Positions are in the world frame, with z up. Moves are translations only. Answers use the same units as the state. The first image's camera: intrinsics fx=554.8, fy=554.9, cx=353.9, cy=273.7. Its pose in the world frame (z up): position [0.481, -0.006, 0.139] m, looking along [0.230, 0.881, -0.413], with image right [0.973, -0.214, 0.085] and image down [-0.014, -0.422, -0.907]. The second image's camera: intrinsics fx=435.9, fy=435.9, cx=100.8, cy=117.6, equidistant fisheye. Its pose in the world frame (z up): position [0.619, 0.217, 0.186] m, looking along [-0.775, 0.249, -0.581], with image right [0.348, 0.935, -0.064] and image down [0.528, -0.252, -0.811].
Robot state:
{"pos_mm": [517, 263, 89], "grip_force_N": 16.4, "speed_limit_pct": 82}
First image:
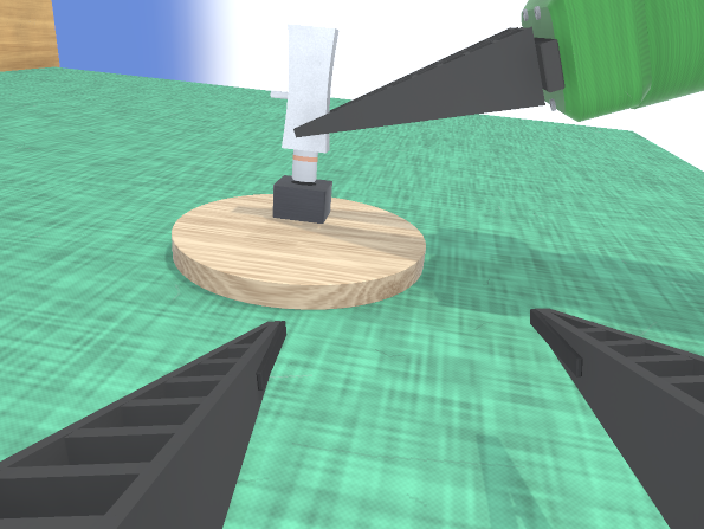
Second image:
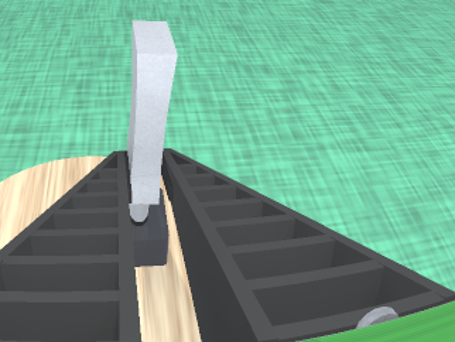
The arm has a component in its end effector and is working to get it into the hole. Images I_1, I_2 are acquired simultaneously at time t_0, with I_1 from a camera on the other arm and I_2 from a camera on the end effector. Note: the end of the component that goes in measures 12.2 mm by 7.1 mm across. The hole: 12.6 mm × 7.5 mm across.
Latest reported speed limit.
82%
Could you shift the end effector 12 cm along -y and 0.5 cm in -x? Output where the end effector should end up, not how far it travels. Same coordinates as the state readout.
[512, 143, 89]
